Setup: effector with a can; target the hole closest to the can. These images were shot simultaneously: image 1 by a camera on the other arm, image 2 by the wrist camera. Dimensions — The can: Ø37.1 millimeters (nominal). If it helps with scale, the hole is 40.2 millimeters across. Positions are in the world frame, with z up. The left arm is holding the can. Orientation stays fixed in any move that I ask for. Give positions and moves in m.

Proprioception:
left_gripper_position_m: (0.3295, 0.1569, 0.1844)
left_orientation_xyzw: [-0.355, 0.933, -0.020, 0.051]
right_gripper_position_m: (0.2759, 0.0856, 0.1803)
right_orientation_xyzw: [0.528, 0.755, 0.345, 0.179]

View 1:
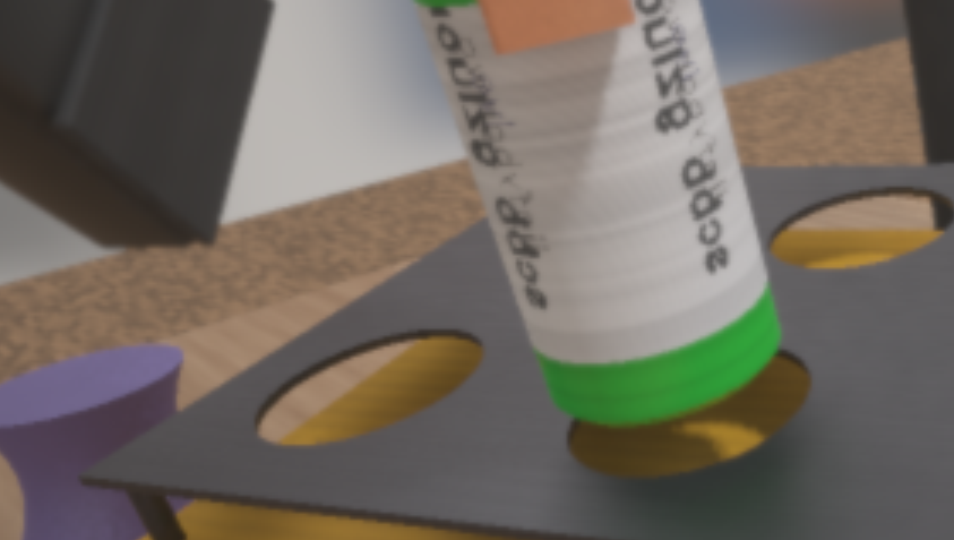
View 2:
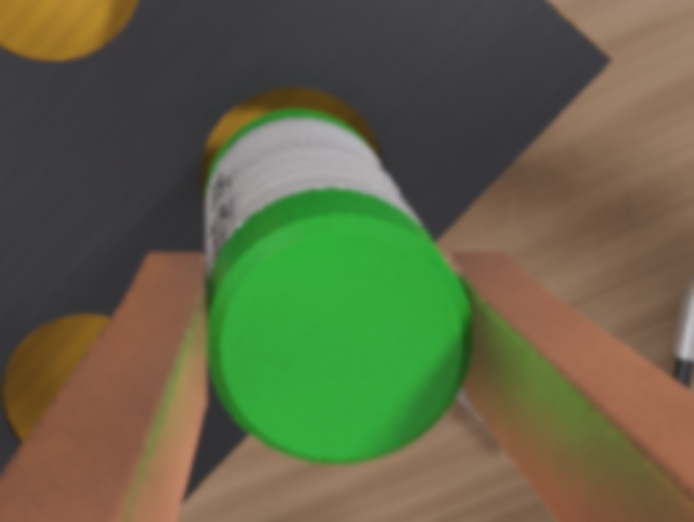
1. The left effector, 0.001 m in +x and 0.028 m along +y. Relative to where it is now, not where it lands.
(0.0010, 0.0280, 0.0000)
